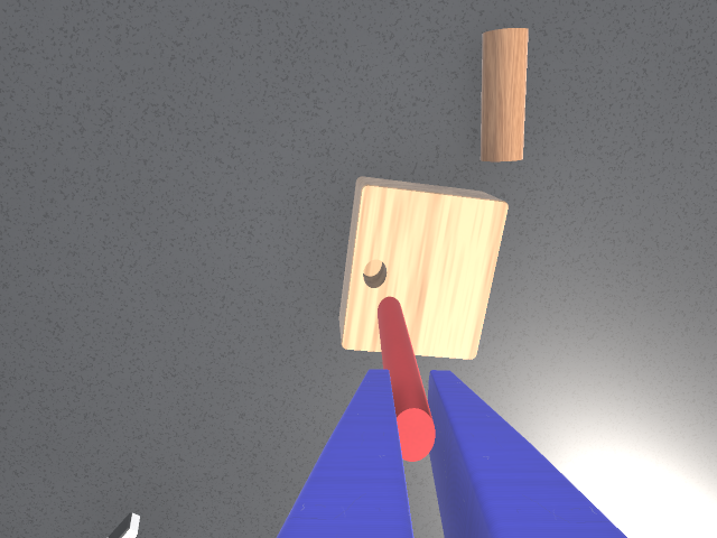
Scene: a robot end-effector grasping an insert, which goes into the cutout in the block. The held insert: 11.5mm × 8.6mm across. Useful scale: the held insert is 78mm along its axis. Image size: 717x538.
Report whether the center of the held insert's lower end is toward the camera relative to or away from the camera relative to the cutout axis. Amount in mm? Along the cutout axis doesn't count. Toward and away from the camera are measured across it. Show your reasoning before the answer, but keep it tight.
Tip at [389, 312], cutout at [375, 273]
Gap along the axis ≈ 42.5 mm
Pushed straight in, it lands at [376, 275]
Its miss has a component of 1.7 px away from the camera
Scale that way ≈ 2.2 px/mm
Offset = 1.7 / 2.2 = 0.8 mm
Answer: 0.8 mm away
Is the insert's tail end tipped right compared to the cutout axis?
No
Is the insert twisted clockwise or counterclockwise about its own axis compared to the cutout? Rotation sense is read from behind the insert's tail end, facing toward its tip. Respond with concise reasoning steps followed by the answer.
Across its tip, its midline runs from [377, 312] to [401, 312]
Matched to the cutout, that would run from [377, 310] to [401, 313]
So it's rolled about 6° counterclockwise
Answer: Counterclockwise
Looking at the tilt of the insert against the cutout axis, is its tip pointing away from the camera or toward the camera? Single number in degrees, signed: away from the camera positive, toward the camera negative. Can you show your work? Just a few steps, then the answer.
If it were straight, the insert would be seen about 23° from end-on
It's seen about 18° from end-on
Its tail end leans 23 - 18 = 5° toward the camera, so its tip points away from the camera
Answer: 5
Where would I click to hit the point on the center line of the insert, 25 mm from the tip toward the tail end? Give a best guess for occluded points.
[394, 337]
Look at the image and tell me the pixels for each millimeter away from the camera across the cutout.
2.2
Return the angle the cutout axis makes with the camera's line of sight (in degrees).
19
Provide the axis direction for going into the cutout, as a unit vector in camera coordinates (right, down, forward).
[-0.08, -0.29, 0.95]
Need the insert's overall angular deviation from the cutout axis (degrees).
6
